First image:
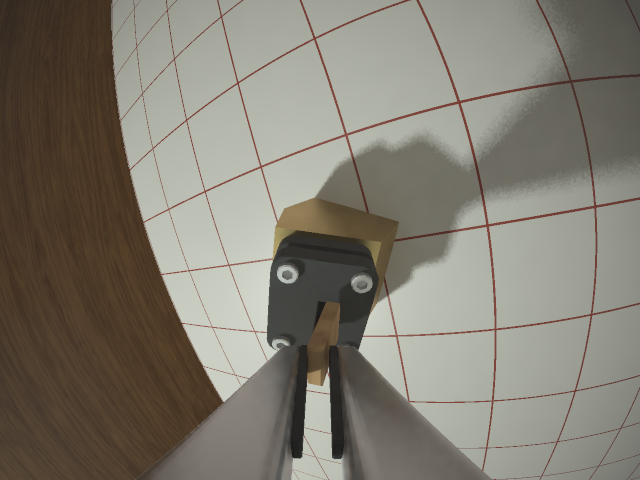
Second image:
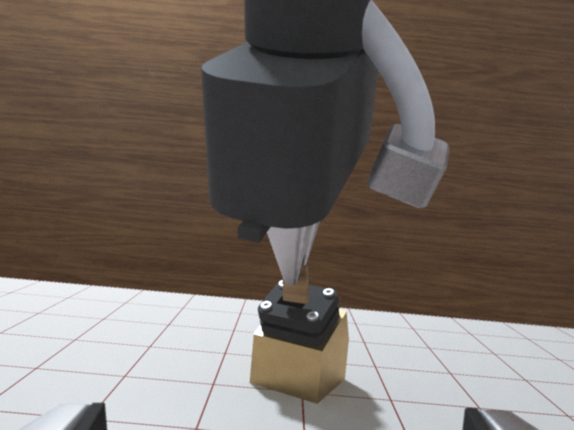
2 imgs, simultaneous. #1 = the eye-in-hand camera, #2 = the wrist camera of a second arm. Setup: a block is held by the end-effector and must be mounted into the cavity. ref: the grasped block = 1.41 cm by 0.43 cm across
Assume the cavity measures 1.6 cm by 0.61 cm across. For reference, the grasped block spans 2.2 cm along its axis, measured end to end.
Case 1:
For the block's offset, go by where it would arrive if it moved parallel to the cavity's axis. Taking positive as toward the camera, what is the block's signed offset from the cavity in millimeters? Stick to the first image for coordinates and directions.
+3.8 mm
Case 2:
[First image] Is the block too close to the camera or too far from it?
Too close
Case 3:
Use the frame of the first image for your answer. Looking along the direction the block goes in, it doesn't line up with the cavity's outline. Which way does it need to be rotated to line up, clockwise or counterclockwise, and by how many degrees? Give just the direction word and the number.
clockwise 7
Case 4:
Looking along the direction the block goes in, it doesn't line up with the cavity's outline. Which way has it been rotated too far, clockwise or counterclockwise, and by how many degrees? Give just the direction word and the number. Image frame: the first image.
counterclockwise 7
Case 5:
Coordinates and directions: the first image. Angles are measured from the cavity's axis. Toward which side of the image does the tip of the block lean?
Right
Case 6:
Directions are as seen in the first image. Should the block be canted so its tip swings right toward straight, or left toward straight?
Left
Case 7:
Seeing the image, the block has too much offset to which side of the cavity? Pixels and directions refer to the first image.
The right
